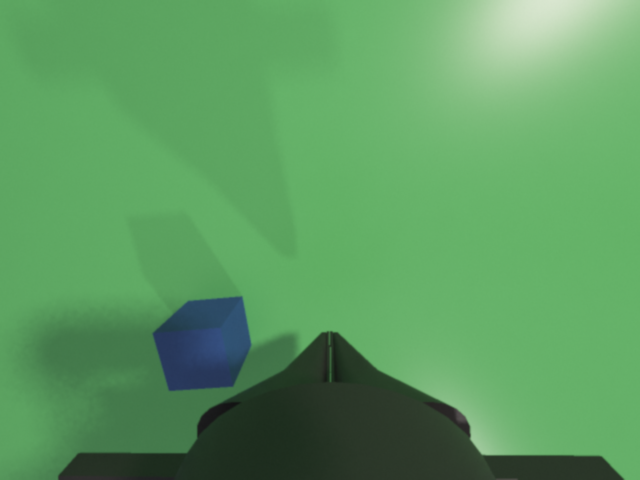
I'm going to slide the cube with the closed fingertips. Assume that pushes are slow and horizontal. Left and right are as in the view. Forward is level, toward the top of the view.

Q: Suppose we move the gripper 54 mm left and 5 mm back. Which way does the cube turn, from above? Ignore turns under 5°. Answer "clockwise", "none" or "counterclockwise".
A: none
